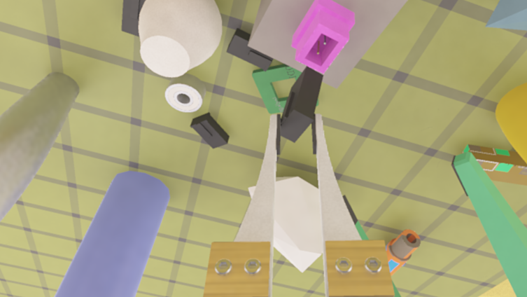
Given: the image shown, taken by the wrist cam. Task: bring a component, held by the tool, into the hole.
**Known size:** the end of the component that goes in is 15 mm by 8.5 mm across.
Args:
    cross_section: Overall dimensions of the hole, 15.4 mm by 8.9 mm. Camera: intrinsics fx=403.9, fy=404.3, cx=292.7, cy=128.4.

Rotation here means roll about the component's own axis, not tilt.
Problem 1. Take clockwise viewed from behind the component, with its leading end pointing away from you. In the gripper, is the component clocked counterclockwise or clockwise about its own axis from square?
Clockwise
